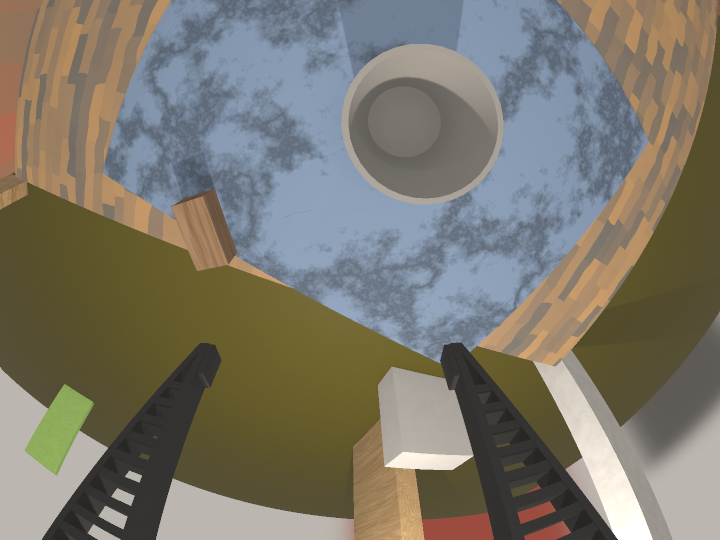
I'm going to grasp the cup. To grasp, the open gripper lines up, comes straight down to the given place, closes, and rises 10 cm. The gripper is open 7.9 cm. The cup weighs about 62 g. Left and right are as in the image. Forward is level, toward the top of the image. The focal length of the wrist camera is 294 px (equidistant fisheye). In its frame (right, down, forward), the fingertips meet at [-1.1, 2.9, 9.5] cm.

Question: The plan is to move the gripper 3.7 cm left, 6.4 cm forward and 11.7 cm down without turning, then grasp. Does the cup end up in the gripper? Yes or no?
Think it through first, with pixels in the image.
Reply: Open fingertips: [221, 141] and [341, 131]
Their height above the table: 3.8 cm
Way in: a finger hits the cup at [343, 140].
Answer: No
